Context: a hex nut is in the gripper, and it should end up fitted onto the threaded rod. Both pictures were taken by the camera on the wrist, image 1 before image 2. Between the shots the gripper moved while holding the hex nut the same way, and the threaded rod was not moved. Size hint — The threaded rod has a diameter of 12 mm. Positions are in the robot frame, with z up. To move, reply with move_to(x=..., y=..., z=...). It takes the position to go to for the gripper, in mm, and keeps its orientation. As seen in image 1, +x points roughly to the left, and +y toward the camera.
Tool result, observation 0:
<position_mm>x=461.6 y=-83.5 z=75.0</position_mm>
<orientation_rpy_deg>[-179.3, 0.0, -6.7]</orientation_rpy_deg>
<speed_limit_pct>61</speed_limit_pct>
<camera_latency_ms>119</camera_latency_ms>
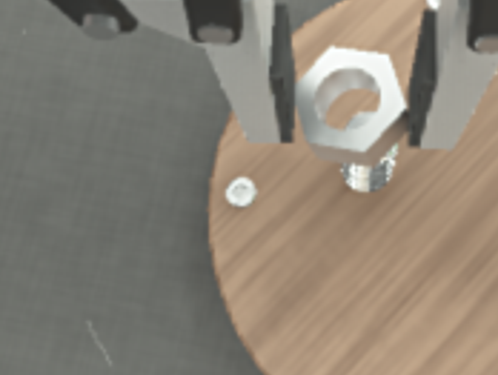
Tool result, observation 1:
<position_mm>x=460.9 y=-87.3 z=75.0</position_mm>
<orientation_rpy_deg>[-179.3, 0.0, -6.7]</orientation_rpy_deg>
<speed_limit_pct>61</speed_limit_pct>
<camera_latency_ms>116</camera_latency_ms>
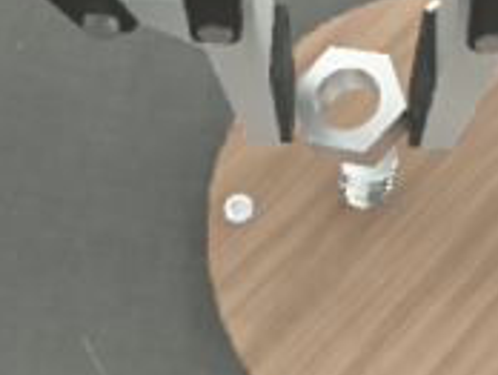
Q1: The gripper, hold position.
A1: move_to(x=460.9, y=-87.3, z=75.0)

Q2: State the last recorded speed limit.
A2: 61%

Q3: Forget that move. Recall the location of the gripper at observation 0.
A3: x=461.6 y=-83.5 z=75.0
